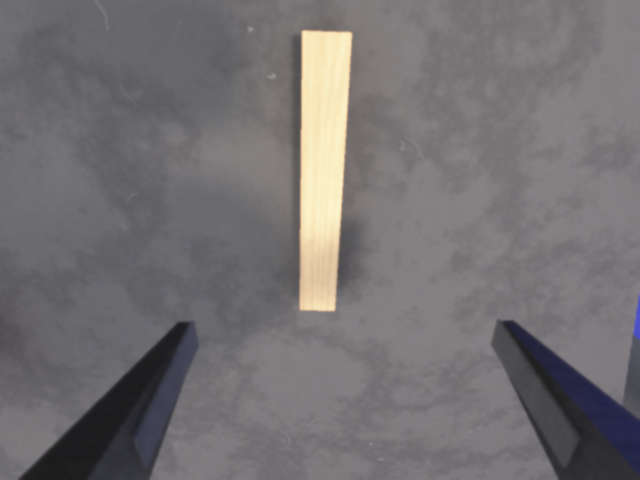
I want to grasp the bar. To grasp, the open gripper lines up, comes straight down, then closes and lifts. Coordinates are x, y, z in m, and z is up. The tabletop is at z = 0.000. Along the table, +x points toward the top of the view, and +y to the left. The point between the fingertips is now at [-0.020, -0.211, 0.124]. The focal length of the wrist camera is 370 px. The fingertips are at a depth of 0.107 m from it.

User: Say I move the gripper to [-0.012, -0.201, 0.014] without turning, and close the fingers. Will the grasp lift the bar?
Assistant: Yes.

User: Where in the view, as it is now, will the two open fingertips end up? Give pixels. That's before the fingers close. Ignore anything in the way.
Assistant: [237, 188] and [394, 187]

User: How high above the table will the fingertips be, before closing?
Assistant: 0.014 m

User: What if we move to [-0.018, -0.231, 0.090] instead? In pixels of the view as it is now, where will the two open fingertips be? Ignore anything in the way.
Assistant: [276, 269] and [509, 268]

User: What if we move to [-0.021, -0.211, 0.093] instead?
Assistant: [223, 279] and [457, 278]

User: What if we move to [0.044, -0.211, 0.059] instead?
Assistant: [224, 82] and [456, 79]

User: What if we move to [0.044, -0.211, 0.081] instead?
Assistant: [208, 86] and [478, 83]

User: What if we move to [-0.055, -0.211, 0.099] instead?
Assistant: [229, 362] and [448, 361]

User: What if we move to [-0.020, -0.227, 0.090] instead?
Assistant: [267, 273] and [498, 271]

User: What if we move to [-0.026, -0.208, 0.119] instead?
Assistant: [192, 338] and [470, 337]
